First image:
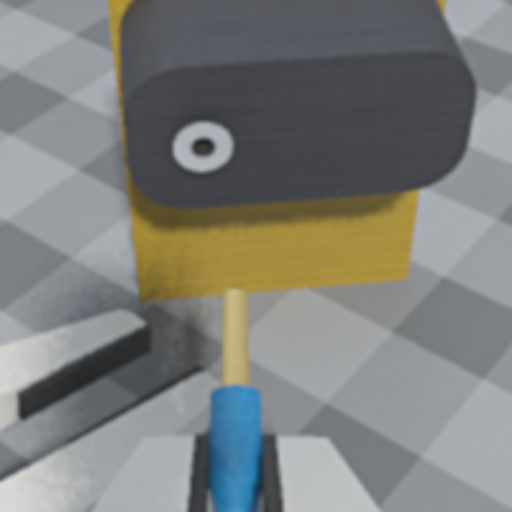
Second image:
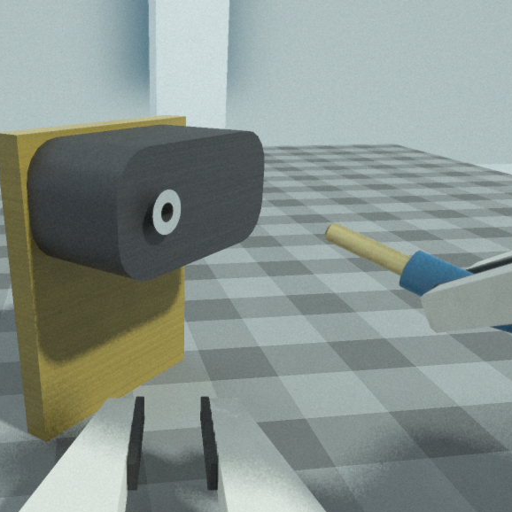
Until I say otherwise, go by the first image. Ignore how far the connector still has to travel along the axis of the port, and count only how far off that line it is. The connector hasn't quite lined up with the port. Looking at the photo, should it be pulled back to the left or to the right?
It should be pulled back to the left.
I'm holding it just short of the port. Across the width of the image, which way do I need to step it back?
To the left.
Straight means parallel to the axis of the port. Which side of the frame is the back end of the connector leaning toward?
Left
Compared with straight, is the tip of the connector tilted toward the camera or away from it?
The tip is tilted 12° toward the camera.
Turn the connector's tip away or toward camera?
away
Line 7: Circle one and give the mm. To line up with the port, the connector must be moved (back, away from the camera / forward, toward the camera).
Back, away from the camera, 2 mm
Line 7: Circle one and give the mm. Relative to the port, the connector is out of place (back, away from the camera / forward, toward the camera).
Forward, toward the camera, 2 mm
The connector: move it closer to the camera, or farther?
Farther
